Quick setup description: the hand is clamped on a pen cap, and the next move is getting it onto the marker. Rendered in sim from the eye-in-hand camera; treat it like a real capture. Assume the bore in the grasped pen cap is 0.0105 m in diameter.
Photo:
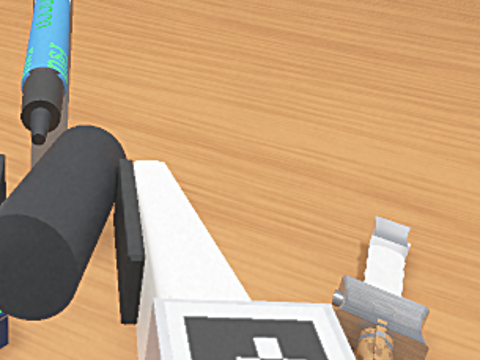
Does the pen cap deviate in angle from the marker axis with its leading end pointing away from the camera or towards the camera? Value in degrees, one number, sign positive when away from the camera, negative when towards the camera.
+15

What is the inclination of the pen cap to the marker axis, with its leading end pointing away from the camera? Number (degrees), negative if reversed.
+15

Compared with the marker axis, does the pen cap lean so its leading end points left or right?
right

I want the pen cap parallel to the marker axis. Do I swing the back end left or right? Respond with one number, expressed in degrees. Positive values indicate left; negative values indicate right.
-15

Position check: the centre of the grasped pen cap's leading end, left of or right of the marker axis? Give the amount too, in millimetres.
right, 9.5 mm

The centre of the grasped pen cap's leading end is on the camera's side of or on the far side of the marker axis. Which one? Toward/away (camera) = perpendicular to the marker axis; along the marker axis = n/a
camera's side
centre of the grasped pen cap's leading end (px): (88, 162)
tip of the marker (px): (38, 139)
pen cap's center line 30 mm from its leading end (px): (30, 255)

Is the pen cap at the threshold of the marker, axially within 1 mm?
no
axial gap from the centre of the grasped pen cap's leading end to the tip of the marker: 21.2 mm
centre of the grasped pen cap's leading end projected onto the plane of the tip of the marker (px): (87, 95)
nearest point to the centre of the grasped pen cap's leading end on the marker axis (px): (30, 211)
